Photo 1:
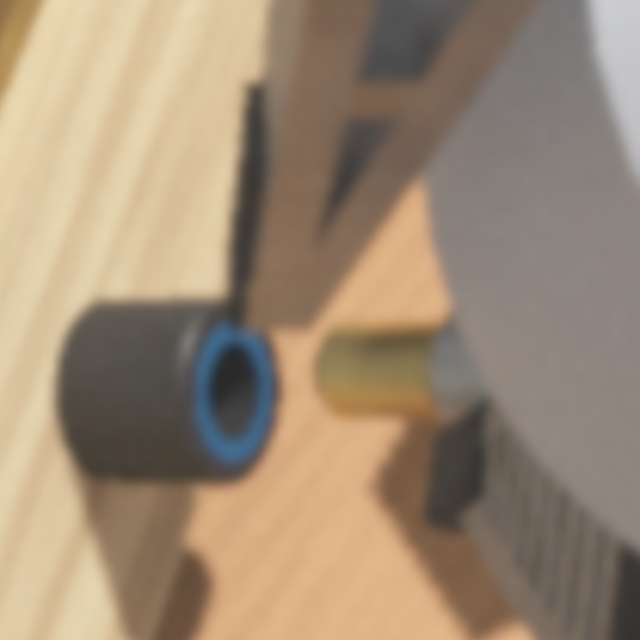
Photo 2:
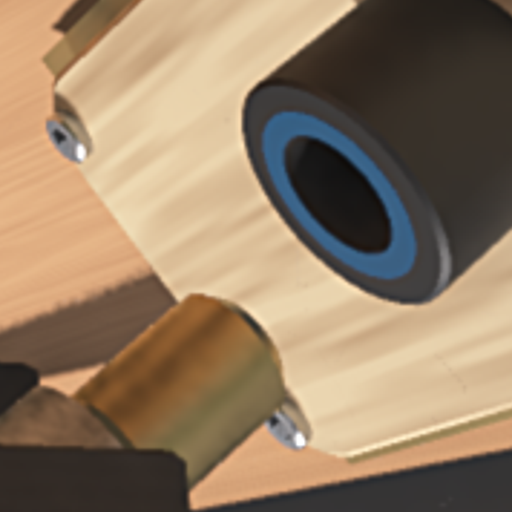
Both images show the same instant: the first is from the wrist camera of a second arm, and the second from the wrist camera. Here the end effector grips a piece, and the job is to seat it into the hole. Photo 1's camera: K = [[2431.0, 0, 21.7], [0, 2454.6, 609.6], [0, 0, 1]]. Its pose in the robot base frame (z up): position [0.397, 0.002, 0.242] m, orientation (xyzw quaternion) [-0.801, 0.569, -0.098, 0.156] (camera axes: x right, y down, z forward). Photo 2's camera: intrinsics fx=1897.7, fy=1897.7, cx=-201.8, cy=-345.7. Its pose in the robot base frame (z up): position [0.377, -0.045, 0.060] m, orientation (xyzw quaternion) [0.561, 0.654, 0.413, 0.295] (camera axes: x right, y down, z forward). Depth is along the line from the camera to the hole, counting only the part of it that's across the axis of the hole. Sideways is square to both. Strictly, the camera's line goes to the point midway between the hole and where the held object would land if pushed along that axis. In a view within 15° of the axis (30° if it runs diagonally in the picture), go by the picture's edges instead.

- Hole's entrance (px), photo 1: (234, 391)
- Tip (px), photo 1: (330, 369)
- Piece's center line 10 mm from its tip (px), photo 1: (426, 370)
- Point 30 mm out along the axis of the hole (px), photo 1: (519, 395)
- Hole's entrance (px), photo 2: (336, 194)
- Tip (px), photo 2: (246, 339)
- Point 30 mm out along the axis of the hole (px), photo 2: (21, 461)
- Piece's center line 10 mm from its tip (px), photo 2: (141, 432)
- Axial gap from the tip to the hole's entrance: 12.1 mm
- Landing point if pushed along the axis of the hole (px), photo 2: (365, 235)
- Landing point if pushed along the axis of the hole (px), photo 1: (219, 369)

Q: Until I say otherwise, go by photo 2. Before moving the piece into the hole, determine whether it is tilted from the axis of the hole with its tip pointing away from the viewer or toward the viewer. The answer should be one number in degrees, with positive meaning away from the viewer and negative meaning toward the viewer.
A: 0
